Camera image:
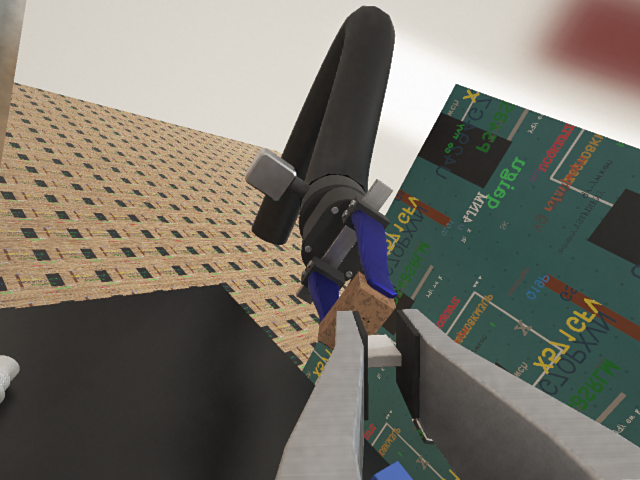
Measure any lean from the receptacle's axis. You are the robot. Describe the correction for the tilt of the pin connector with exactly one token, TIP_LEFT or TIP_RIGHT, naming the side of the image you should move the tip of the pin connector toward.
TIP_RIGHT
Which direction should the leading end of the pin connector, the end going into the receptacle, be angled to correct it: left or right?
right
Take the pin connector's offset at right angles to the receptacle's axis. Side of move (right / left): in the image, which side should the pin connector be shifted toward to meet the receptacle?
Left
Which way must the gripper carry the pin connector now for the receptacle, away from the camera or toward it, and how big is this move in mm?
Away from the camera, 5 mm.
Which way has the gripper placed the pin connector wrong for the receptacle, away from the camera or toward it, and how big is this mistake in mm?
Toward the camera, 5 mm.
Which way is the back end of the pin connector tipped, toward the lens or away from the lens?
Toward the lens
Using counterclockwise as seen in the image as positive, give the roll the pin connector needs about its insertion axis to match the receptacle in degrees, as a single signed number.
-35
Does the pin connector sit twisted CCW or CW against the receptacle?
It sits twisted 35° CCW.
